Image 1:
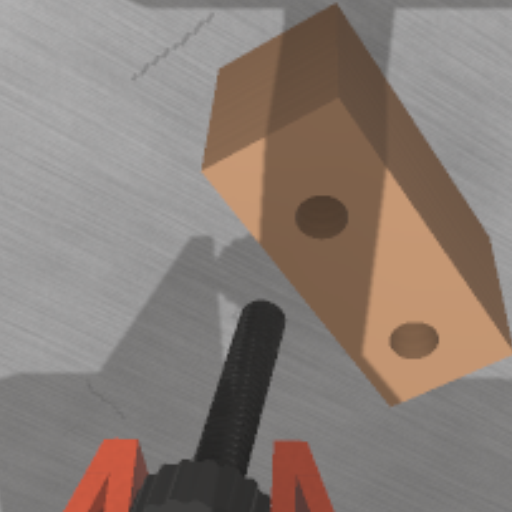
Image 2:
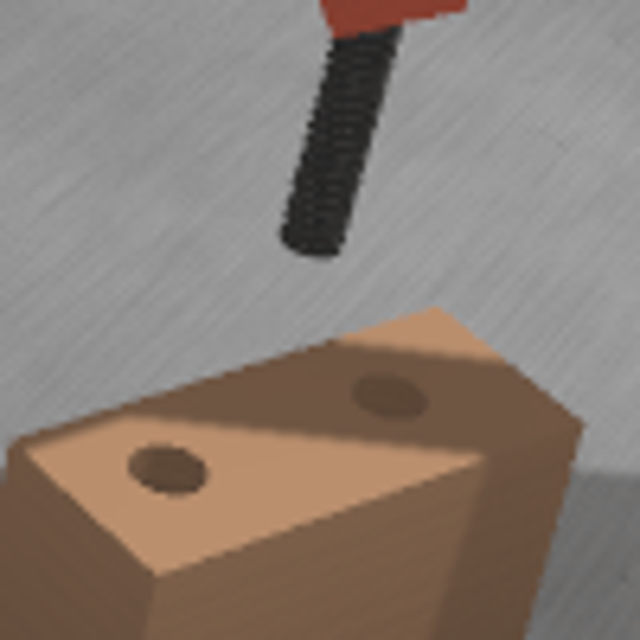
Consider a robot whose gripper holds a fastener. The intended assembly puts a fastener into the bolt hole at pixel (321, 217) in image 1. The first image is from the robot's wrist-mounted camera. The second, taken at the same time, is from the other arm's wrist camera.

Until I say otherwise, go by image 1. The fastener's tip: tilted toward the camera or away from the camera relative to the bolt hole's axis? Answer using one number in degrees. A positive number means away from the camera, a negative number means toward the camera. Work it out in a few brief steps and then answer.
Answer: Tip at [263, 317]
30 mm back along its center line: [214, 485]
If it were straight, that would be at [250, 503]
The difference has a component of 14.2 px toward the camera
At about 6.49 px/mm, that's 14.2 / 6.49 = 2.2 mm
Its tail end leans asin(2.2 / 30) = 4° that way, so its tip points away from the camera
Final answer: +4
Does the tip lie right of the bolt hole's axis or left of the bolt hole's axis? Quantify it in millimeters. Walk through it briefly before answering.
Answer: Tip at [263, 317], bolt hole at [321, 217]
Gap along the axis ≈ 10.5 mm
Pushed straight in, it lands at [267, 267]
Its miss has a component of 52.8 px left
Scale that way ≈ 7.53 px/mm
Offset = 52.8 / 7.53 = 7.0 mm
Final answer: Left, 7.0 mm
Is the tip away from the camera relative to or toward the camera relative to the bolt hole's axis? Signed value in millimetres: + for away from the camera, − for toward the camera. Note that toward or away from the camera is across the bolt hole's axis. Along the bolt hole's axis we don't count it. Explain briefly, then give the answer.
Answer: Image 1: tip at [263, 317], bolt hole at [321, 217]
Image 2: tip at [309, 244], bolt hole at [389, 396]
Let g be the gap along the axis, d the offset away from image 1's camera, and s the offset to the right in image 1
s ≈ -7.0 mm
In image 1 it looks 12.8 mm out along the axis: 0.57 g + 0.82 d + 0.04 s = 12.8
In image 2 it looks 11.4 mm out along the axis: 0.83 g - 0.14 d - 0.53 s = 11.4
Solving: g = 10.7 mm, d = 8.5 mm
Final answer: +8.5
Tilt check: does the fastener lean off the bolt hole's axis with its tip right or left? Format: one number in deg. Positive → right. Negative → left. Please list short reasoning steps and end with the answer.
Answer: Tip at [263, 317]
30 mm back along its center line: [214, 485]
If it were straight, that would be at [250, 503]
The difference has a component of 36.7 px left
At about 9.63 px/mm, that's 36.7 / 9.63 = 3.8 mm
Its tail end leans asin(3.8 / 30) = 7° that way, so its tip points right
Final answer: +7
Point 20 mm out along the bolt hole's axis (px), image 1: [321, 315]
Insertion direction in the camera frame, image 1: [0.00, -0.56, 0.83]
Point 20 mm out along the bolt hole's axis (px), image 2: [435, 208]
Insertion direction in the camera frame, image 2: [-0.23, 0.84, 0.50]
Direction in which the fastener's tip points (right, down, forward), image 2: [-0.28, 0.89, 0.37]
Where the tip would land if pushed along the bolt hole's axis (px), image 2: [287, 342]
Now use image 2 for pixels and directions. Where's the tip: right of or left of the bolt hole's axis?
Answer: Left
